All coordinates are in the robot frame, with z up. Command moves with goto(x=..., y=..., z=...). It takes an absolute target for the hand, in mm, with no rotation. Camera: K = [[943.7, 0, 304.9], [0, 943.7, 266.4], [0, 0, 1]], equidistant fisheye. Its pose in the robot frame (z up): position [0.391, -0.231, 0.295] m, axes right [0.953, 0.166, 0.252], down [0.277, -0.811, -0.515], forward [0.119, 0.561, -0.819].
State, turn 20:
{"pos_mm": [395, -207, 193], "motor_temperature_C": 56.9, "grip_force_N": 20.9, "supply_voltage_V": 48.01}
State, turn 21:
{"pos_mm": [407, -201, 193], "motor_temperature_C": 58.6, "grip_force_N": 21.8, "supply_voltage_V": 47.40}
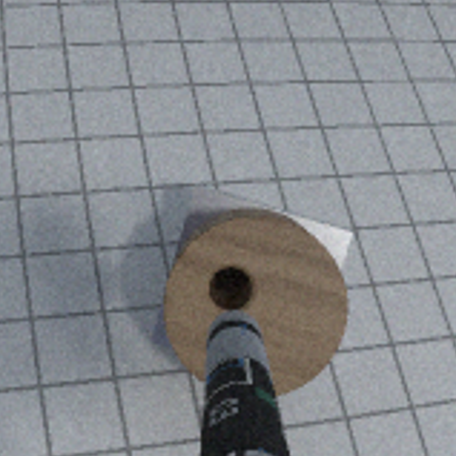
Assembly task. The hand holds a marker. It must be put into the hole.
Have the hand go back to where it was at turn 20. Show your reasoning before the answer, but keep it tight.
Now at [407, -201, 193]
Move by [-12, -6, 0]
x: 407 - 12 = 395
y: -201 - 6 = -207
z: 193 + 0 = 193
Final answer: goto(x=395, y=-207, z=193)

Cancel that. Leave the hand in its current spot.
goto(x=407, y=-201, z=193)

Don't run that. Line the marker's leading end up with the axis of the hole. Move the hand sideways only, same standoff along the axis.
goto(x=407, y=-201, z=193)
